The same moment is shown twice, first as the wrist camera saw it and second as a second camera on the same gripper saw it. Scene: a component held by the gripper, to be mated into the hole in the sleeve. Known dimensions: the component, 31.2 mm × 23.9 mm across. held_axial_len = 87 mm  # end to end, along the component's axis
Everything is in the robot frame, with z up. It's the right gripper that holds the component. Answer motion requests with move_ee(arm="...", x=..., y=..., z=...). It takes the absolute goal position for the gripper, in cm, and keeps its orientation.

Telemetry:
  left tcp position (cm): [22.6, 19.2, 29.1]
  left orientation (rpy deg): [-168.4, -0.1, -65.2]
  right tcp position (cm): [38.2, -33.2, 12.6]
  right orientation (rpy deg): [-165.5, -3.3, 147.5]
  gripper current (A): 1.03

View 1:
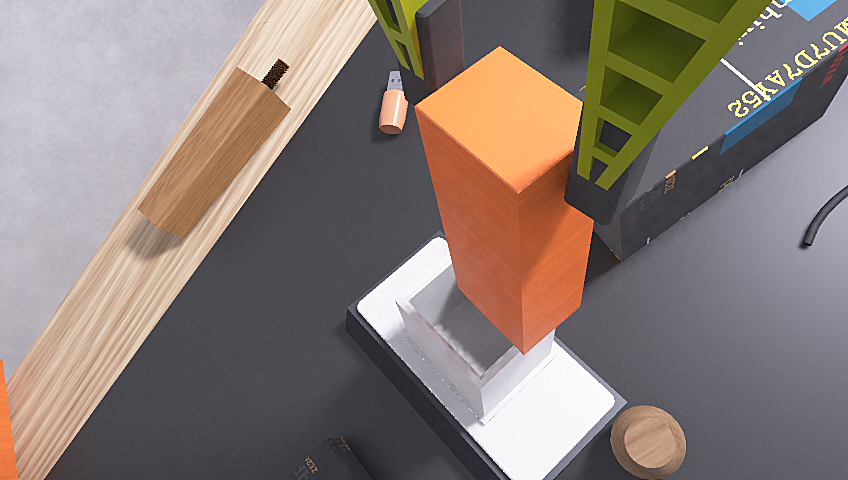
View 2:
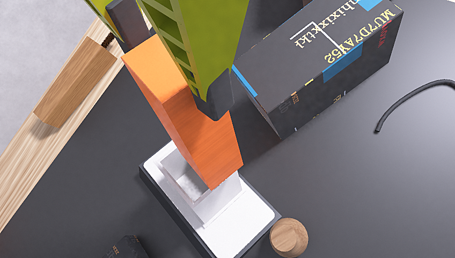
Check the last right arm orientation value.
[-165.5, -3.3, 147.5]
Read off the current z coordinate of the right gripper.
12.6
